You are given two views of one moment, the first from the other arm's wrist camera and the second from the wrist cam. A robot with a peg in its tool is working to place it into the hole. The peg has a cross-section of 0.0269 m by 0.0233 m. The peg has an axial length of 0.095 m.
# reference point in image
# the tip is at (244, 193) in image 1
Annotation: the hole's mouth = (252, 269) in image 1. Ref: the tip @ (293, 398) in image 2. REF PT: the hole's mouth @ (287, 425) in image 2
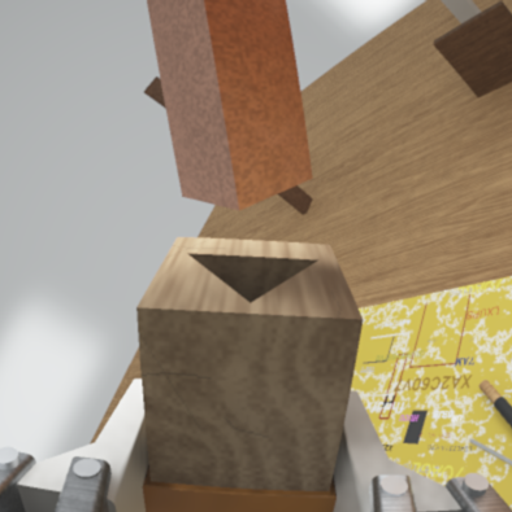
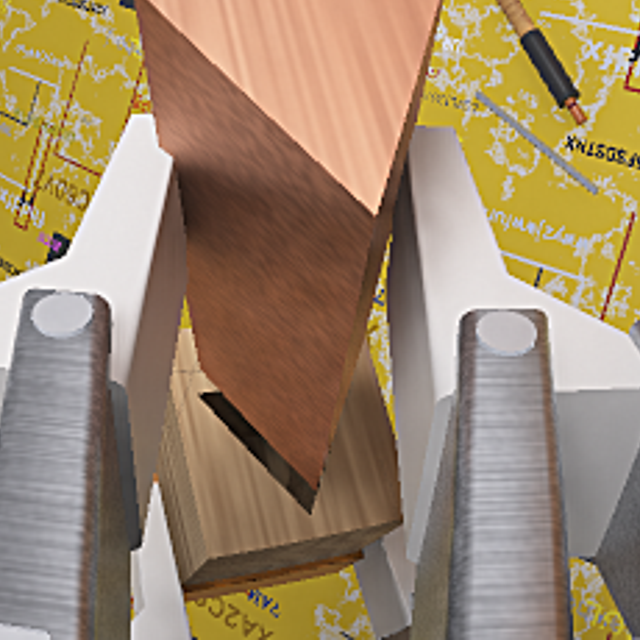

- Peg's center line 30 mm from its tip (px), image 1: (218, 36)
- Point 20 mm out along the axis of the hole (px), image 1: (257, 167)
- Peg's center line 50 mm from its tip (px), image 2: (303, 274)
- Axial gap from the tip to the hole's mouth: 14.9 mm
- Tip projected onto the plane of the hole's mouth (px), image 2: (274, 423)
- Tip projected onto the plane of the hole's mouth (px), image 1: (241, 267)
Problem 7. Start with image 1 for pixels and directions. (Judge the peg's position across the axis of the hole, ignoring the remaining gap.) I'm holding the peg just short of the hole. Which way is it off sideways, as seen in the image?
Left.
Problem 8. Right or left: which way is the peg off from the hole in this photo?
It's off to the left.
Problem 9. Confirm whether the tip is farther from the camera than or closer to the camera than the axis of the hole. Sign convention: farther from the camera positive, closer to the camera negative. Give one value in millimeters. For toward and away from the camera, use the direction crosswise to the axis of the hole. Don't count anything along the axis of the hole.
0.7
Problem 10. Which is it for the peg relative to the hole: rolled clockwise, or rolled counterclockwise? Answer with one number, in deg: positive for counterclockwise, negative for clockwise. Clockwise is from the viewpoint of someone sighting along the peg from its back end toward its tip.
-1.2
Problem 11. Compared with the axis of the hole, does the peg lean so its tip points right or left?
Right
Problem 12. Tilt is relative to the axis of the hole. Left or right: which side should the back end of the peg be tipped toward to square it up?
Right
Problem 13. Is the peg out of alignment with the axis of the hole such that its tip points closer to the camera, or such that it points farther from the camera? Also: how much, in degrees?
Closer, 1.1°
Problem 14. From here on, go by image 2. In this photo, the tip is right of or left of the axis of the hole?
Left
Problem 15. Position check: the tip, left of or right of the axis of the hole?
Left
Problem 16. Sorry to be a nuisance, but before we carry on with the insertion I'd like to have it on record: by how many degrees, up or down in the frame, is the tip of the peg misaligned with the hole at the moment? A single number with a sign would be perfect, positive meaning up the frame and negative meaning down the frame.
+1.7°
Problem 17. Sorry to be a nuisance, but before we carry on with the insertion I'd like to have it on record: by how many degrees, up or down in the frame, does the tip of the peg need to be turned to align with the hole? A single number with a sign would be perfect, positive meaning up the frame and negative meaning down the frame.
-1.7°
